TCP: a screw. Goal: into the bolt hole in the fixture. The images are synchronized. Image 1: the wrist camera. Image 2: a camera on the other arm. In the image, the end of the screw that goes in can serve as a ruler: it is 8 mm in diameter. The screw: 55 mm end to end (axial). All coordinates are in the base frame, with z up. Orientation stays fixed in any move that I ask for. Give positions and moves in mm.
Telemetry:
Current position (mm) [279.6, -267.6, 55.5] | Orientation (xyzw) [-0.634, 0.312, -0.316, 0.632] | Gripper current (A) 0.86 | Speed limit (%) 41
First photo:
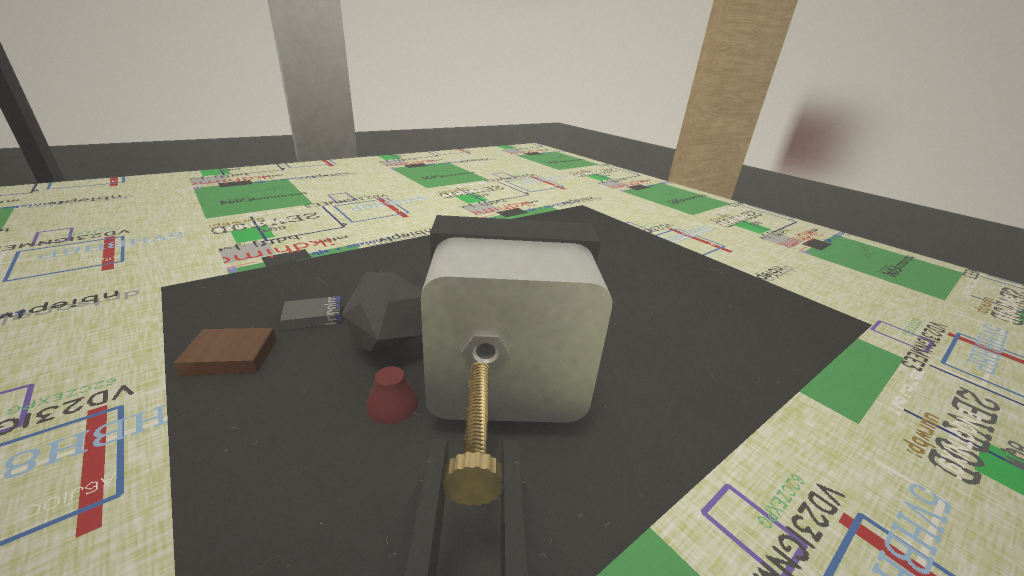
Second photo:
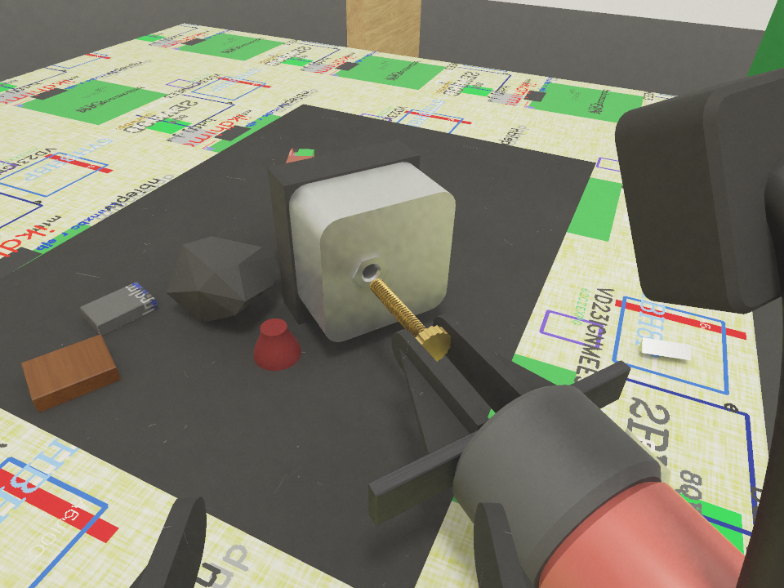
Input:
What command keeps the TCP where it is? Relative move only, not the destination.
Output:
[0.0, 0.0, 0.0]
